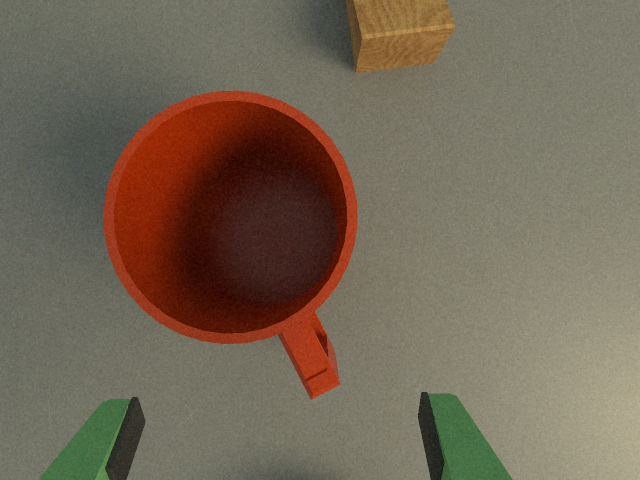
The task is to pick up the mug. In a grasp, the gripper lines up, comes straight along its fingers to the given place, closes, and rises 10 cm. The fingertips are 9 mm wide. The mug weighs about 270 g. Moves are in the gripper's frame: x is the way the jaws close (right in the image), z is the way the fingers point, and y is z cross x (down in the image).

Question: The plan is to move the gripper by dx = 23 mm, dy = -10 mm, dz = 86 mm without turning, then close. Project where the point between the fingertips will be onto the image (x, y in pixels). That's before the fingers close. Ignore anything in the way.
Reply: (353, 200)

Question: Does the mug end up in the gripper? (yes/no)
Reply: yes
